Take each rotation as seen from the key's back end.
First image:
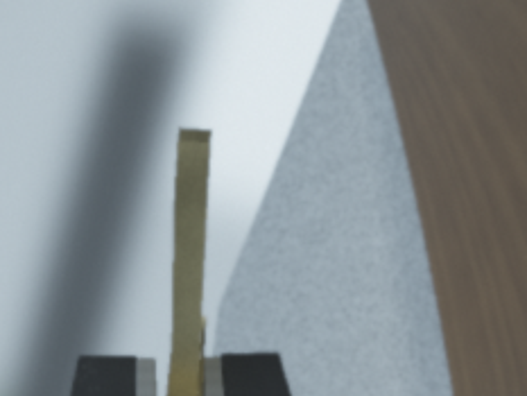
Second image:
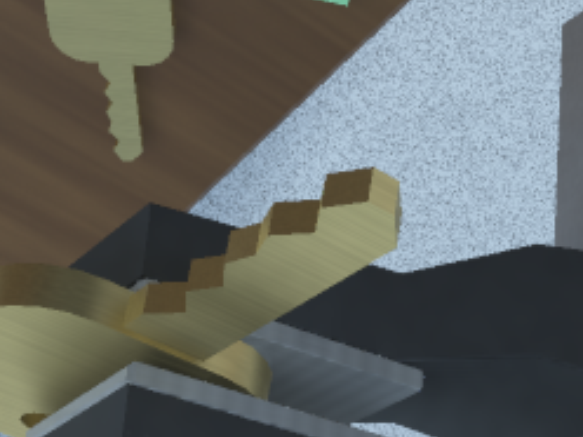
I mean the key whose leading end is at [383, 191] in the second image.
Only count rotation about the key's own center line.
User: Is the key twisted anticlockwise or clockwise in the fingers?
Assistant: anticlockwise

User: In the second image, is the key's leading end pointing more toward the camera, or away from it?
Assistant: toward

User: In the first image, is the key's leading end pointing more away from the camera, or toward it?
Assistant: toward
